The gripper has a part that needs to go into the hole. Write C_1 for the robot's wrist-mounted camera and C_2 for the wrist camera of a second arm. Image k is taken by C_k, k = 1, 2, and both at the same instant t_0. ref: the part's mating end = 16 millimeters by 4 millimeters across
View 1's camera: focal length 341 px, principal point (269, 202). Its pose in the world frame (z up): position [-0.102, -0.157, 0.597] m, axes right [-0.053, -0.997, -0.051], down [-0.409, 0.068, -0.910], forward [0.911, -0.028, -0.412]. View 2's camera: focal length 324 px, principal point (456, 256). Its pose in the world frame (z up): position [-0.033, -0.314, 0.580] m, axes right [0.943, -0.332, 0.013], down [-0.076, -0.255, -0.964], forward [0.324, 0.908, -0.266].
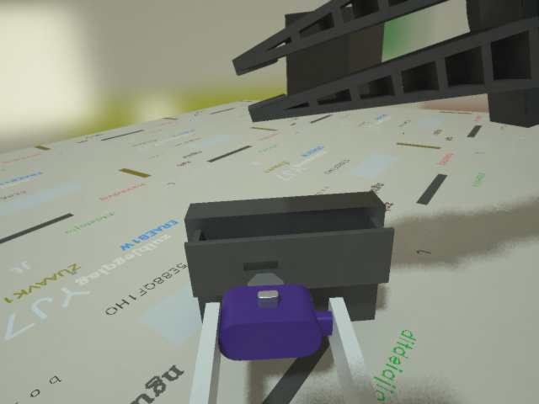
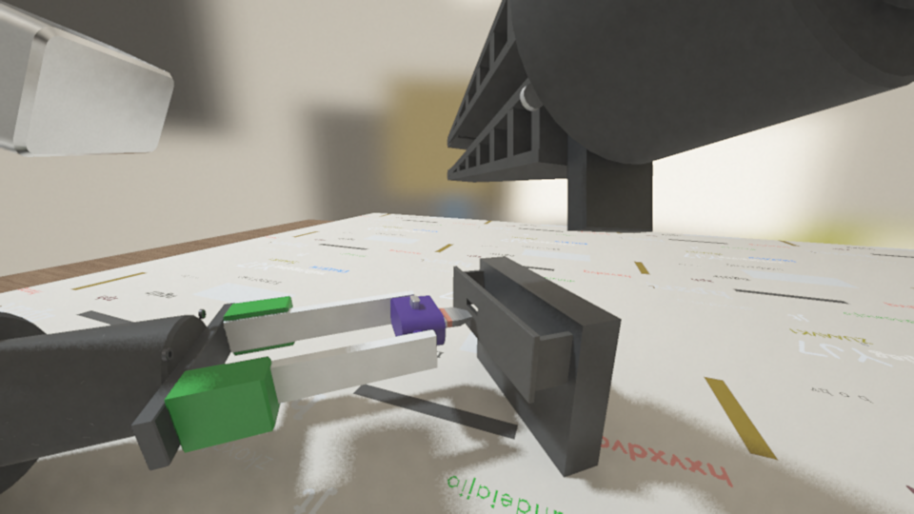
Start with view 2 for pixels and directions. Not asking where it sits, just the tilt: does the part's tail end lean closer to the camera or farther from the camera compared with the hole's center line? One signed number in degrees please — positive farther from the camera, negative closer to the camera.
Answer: -2

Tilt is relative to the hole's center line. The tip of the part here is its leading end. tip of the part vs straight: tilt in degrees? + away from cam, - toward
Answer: +2°

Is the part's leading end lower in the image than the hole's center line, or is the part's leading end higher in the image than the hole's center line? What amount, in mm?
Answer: 4.4 mm lower

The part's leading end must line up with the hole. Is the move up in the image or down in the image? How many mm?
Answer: 4.4 mm up

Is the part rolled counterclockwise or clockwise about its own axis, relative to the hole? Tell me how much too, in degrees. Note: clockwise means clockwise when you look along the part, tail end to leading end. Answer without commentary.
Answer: 2 deg clockwise
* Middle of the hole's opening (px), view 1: (260, 265)
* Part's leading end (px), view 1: (264, 275)
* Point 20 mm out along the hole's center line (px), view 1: (262, 293)
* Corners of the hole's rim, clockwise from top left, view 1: (243, 263), (277, 260), (278, 268), (243, 270)
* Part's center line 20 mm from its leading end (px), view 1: (267, 302)
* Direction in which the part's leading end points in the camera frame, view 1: [-0.06, -0.37, 0.93]
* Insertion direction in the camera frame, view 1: [-0.05, -0.41, 0.91]
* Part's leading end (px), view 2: (469, 314)
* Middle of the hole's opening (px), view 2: (471, 306)
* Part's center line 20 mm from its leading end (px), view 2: (435, 318)
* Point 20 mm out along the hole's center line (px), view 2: (438, 311)
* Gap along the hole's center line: 1.9 mm
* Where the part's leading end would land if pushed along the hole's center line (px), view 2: (472, 314)
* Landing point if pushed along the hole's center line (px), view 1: (264, 272)

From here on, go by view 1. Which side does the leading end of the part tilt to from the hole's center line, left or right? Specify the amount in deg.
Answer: 1 deg left

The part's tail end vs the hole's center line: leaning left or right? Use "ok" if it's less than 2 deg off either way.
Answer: ok

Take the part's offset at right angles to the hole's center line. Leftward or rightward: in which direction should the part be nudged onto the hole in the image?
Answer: Leftward

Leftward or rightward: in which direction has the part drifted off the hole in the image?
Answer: Rightward

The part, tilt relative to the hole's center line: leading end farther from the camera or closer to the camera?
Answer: Farther

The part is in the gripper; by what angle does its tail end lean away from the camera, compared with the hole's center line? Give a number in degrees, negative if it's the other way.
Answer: -2
